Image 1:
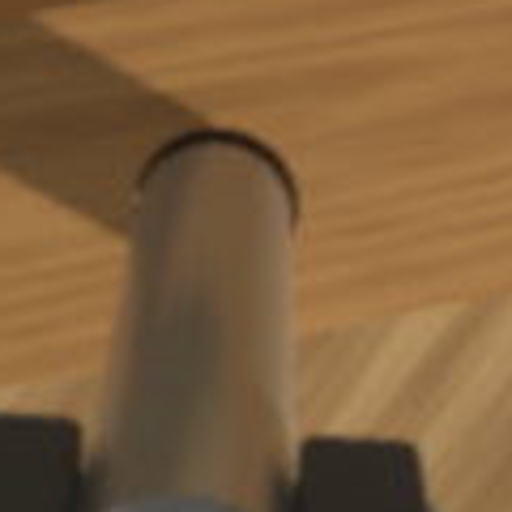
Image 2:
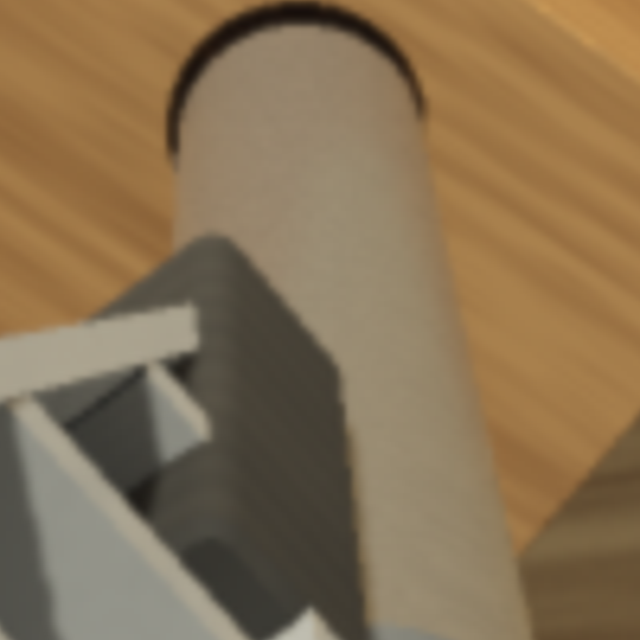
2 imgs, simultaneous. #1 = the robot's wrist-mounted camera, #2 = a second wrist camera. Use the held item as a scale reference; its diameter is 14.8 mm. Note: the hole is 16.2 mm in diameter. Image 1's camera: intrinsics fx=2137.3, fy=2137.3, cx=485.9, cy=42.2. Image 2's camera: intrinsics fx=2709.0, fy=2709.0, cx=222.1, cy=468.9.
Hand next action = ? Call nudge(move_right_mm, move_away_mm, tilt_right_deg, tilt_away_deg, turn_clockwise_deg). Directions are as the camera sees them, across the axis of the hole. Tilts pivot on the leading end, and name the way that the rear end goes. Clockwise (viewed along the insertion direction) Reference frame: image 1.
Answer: nudge(0.1, -0.1, 0, 0, 0)
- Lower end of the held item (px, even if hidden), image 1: (213,213)
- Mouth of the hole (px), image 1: (215,206)
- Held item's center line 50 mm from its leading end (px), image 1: (193,427)
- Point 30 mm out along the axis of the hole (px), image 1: (205,320)
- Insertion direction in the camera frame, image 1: [-0.09, -0.25, 0.96]
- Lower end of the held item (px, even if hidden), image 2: (299,138)
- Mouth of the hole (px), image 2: (296,127)
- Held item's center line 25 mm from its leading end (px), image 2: (311,286)
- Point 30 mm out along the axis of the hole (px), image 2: (313,303)
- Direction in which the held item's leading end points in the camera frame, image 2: [0.00, -0.42, 0.91]
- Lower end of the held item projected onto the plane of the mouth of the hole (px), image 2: (298,128)
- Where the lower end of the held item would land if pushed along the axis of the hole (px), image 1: (214,206)
